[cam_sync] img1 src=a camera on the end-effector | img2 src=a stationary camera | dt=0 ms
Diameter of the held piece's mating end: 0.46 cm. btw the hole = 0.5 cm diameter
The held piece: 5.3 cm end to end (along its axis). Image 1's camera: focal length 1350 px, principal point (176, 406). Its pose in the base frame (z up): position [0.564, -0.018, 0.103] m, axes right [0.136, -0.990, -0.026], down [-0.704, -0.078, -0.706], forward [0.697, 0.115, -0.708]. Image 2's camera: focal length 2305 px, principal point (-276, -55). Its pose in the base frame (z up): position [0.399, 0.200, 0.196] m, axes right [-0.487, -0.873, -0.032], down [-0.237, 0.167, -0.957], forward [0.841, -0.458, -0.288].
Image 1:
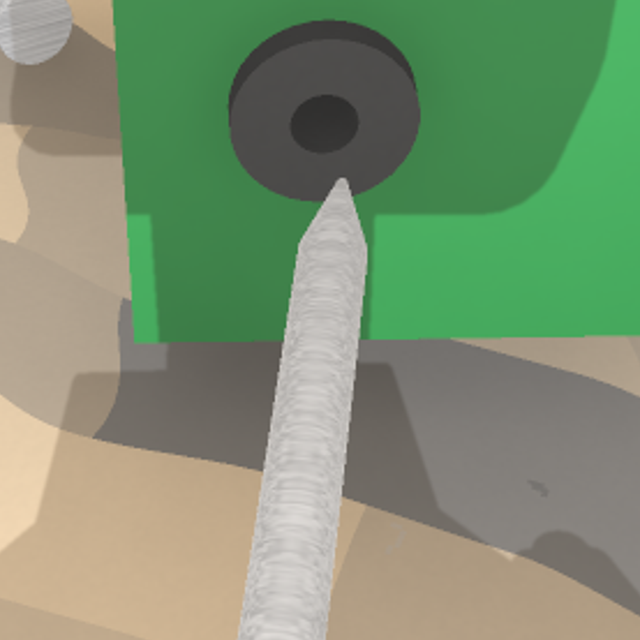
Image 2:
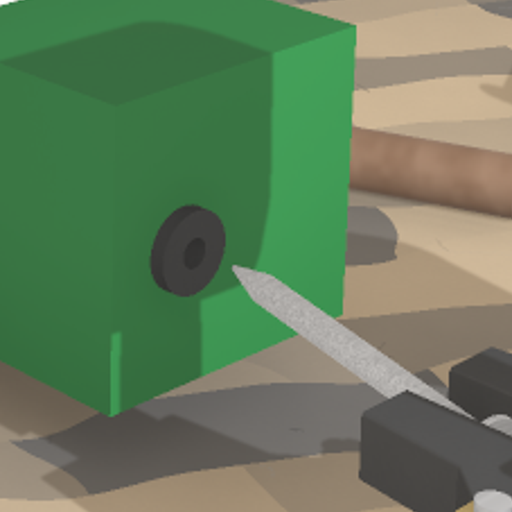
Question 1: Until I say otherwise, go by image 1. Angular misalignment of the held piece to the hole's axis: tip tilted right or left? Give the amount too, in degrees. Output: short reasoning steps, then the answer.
Tip at (342, 181)
30 mm back along its center line: (293, 545)
If it were straight, that would be at (386, 515)
The difference has a component of 97.1 px left
At about 18.56 px/mm, that's 97.1 / 18.56 = 5.2 mm
Its back end leans asin(5.2 / 30) = 10° that way, so its tip points right
So: right, 10°

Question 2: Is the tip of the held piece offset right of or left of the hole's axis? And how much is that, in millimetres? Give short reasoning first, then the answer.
Tip at (342, 181), hole at (324, 124)
Gap along the axis ≈ 7.0 mm
Pushed straight in, it lands at (334, 124)
Its miss has a component of 10.1 px right
Scale that way ≈ 13.92 px/mm
Offset = 10.1 / 13.92 = 0.7 mm
So: right, 0.7 mm

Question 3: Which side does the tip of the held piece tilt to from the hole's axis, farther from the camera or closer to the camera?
closer

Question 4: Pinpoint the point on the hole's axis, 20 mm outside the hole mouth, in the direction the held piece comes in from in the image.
(346, 305)

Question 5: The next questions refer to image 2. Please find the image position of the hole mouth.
(194, 253)

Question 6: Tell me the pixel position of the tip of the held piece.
(233, 267)

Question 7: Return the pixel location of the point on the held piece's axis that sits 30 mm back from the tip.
(371, 365)

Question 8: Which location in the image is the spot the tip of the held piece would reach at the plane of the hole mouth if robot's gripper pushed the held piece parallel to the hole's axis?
(197, 252)
